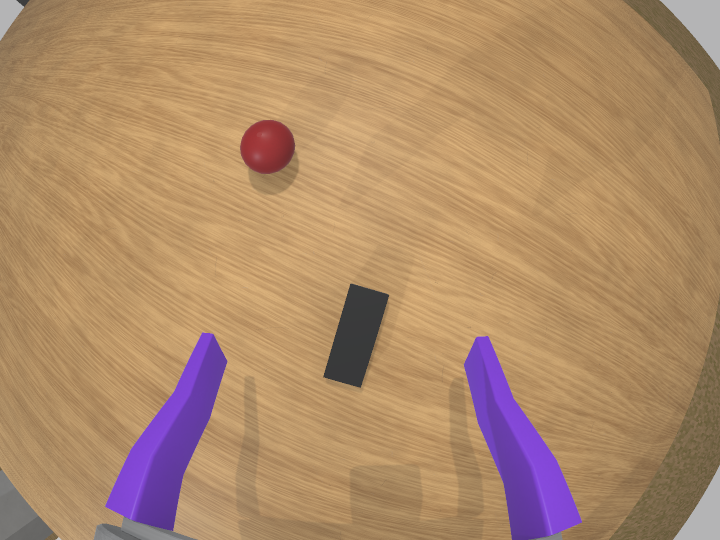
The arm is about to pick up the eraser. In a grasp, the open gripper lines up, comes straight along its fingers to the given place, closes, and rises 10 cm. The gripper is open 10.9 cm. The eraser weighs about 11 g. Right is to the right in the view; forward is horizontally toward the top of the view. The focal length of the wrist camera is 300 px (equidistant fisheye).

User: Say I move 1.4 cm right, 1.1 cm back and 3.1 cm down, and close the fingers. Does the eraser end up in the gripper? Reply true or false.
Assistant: true

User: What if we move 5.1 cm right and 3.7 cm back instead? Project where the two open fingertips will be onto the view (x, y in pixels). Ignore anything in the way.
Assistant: [336, 432] and [552, 411]
